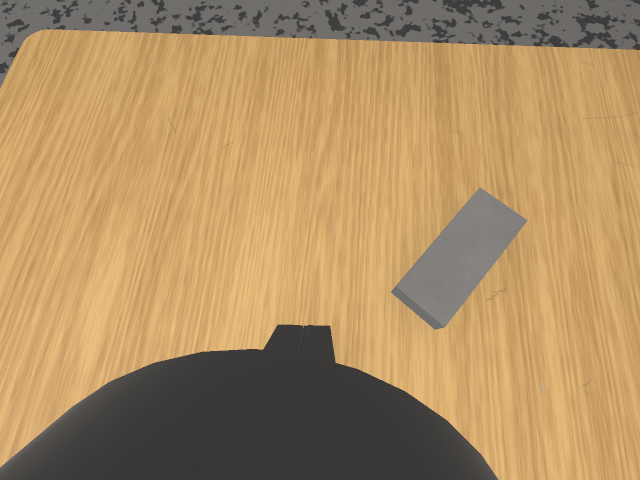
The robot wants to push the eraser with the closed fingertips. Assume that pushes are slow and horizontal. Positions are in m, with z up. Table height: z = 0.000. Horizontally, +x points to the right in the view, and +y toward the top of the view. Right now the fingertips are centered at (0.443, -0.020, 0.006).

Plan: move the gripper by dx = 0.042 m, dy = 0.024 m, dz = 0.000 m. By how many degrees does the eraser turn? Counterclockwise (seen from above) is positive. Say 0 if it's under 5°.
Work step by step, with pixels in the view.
The push goes from (303, 353) to (413, 286).
In the view, it goes mostly right.
The center of mass is at (458, 256).
The push's line passes through the center of mass.
Pushing right, through the center of mass, slides it with almost no turn.
Answer: 0
